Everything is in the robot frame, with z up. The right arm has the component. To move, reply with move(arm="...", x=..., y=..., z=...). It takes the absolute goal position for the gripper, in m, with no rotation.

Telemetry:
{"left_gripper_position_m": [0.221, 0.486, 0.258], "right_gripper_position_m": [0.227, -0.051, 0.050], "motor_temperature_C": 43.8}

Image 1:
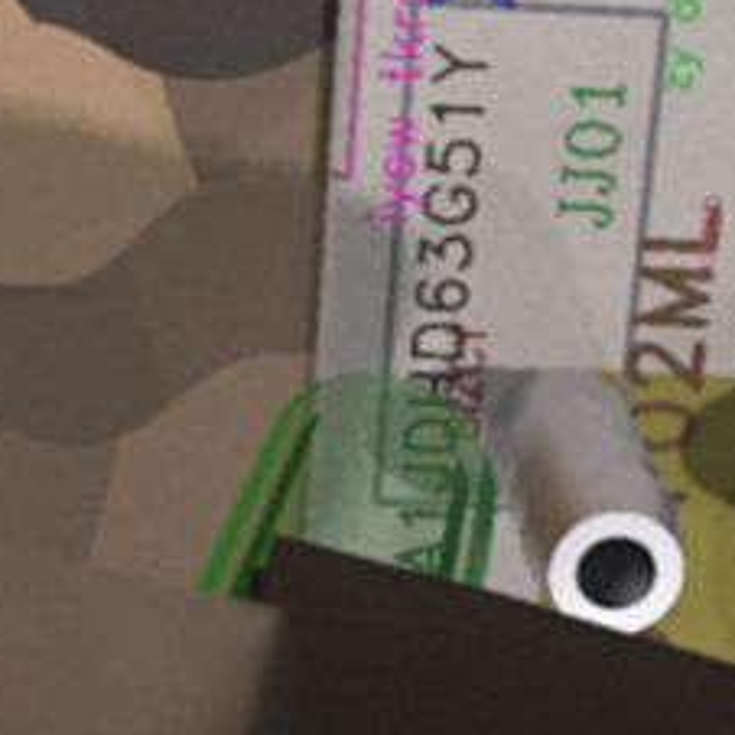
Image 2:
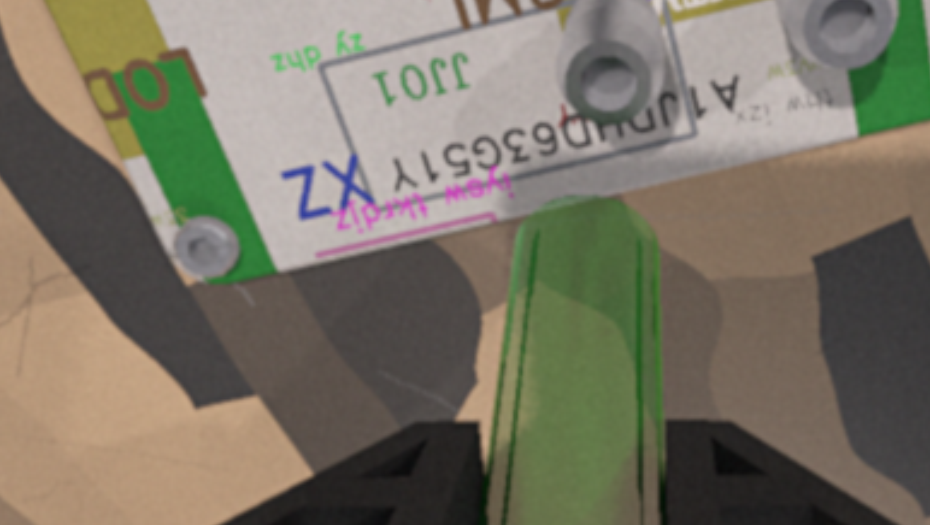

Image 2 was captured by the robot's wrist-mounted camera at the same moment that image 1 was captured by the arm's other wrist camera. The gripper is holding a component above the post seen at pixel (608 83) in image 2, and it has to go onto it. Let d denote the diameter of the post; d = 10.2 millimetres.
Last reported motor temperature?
43.8 C
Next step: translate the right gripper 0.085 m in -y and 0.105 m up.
move(arm="right", x=0.227, y=-0.136, z=0.155)
